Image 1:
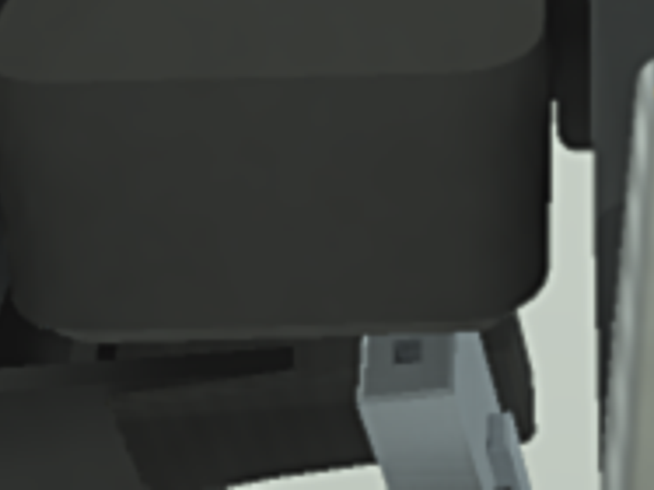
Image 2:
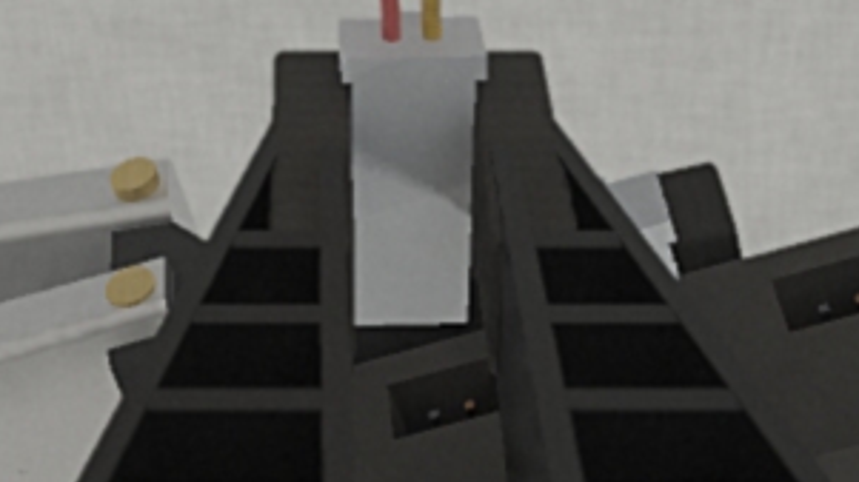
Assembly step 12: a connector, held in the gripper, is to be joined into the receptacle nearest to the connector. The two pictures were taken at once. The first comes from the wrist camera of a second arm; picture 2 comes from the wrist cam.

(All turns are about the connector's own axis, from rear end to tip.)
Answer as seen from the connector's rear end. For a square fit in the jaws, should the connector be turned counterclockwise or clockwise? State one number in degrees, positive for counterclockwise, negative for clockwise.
-2
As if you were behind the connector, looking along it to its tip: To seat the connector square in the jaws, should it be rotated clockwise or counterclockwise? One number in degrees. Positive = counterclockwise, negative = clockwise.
-2
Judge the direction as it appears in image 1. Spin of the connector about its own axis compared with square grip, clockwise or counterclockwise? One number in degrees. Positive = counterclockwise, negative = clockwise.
-2
